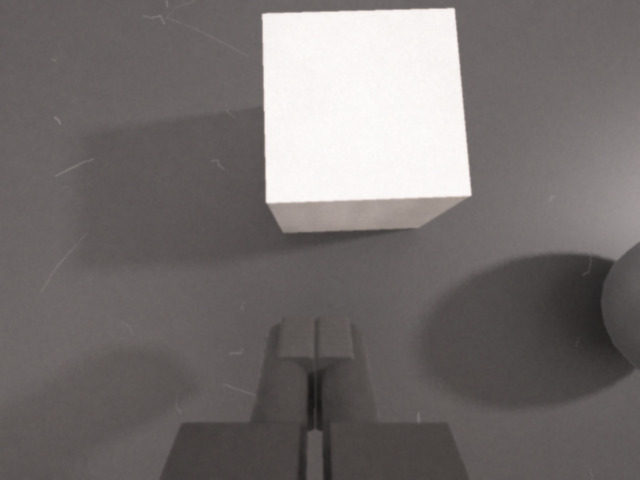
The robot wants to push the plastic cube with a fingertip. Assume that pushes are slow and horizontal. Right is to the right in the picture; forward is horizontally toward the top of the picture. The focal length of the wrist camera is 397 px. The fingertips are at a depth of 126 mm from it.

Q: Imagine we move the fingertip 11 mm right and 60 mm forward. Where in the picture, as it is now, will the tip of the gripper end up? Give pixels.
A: [348, 169]

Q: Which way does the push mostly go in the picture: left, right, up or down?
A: up

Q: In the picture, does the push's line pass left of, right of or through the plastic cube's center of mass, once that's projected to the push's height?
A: Through it

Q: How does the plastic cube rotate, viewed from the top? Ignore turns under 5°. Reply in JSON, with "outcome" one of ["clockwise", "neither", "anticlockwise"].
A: {"outcome": "neither"}

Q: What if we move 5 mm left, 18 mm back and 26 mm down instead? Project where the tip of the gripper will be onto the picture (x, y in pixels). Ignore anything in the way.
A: [302, 389]

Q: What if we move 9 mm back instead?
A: [315, 380]

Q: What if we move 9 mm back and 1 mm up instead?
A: [315, 383]

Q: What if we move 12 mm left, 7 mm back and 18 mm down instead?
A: [282, 363]
